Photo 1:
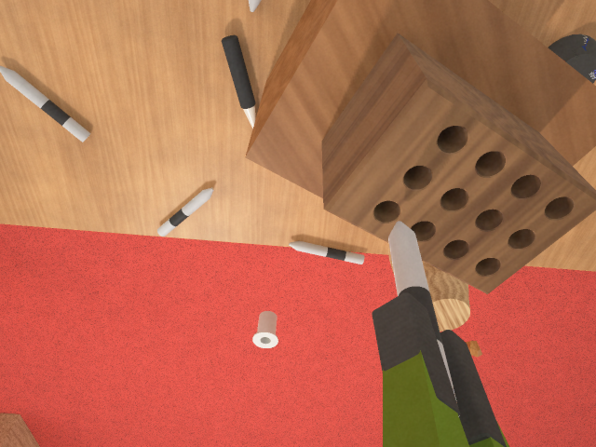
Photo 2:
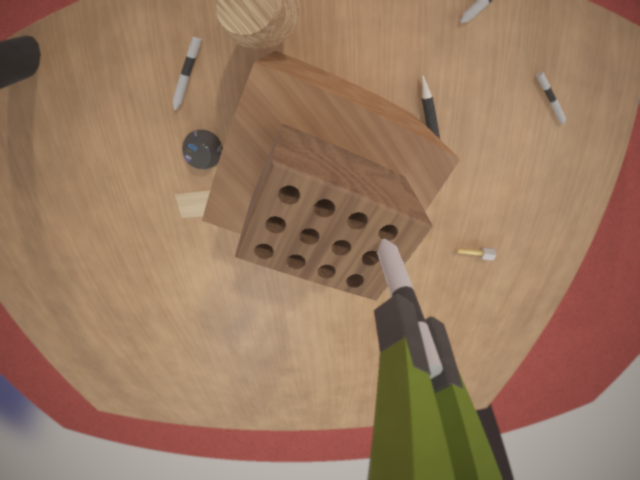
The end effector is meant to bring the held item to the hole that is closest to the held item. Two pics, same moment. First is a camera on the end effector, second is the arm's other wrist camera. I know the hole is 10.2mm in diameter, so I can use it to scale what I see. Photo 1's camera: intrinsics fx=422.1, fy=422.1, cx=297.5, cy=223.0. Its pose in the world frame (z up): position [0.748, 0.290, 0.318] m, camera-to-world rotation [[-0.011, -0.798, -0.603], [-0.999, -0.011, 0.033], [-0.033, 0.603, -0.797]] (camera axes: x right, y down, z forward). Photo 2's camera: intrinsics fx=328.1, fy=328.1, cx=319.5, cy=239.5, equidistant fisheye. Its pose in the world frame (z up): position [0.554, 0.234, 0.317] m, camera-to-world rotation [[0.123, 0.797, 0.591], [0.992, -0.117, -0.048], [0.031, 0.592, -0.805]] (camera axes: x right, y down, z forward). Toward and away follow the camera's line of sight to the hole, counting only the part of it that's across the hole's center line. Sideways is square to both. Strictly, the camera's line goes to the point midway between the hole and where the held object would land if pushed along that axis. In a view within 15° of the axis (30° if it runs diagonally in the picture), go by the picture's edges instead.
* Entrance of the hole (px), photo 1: (387, 212)
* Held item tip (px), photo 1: (399, 223)
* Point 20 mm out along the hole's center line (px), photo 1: (395, 245)
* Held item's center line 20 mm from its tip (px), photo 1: (406, 259)
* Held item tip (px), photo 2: (383, 240)
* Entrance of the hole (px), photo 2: (388, 233)
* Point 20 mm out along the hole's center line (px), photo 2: (396, 258)
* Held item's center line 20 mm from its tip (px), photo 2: (393, 267)
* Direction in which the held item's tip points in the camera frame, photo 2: [-0.06, -0.58, 0.81]
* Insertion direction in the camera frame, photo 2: [-0.03, -0.59, 0.81]
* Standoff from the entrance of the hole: 6.4 mm
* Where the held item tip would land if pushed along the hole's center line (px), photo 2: (381, 233)
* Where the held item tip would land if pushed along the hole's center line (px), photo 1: (396, 213)
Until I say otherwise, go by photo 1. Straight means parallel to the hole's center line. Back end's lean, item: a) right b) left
b
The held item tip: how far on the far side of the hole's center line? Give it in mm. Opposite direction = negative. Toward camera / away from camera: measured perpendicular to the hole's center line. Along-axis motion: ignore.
+1.7
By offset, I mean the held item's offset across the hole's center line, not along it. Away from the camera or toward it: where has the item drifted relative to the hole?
Away from it
